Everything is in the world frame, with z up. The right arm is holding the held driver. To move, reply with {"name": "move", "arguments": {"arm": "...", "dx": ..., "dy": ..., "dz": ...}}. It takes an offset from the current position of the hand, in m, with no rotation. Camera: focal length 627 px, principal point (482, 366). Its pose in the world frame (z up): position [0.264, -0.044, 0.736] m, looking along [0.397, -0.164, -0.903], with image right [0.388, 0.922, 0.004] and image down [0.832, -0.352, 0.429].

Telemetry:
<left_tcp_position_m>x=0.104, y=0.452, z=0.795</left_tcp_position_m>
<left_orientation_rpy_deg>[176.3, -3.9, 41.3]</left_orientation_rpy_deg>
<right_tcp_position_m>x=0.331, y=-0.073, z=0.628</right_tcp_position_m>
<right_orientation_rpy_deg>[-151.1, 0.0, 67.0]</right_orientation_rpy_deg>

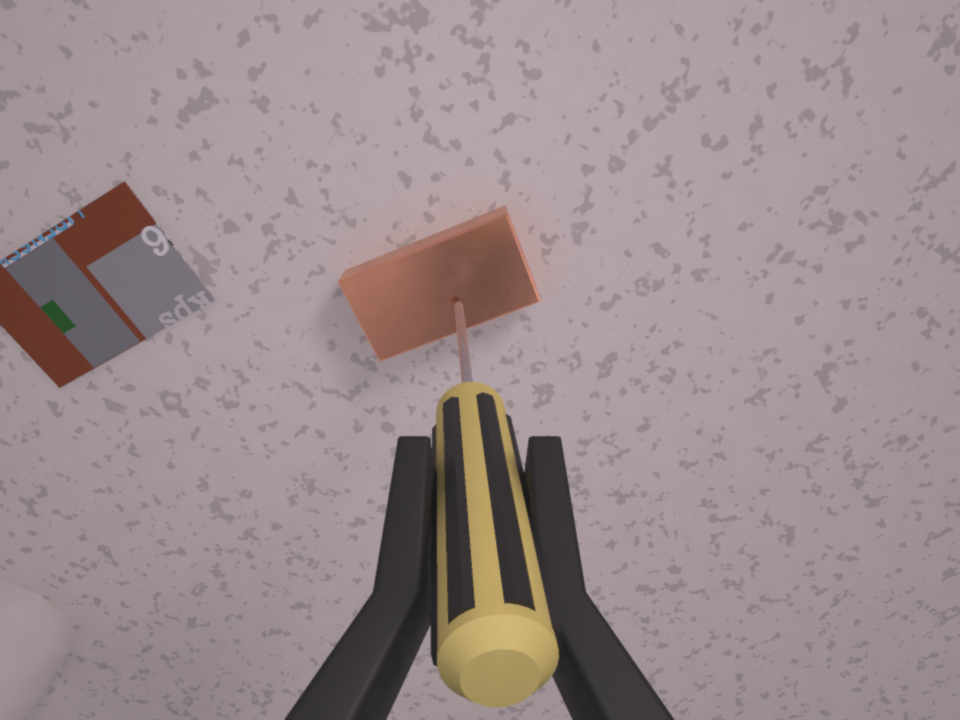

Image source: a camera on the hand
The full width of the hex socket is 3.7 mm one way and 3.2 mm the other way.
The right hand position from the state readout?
x=0.331, y=-0.073, z=0.628
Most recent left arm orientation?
[176.3, -3.9, 41.3]
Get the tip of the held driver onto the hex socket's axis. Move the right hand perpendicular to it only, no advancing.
{"name": "move", "arguments": {"arm": "right", "dx": 0.001, "dy": -0.002, "dz": 0.000}}
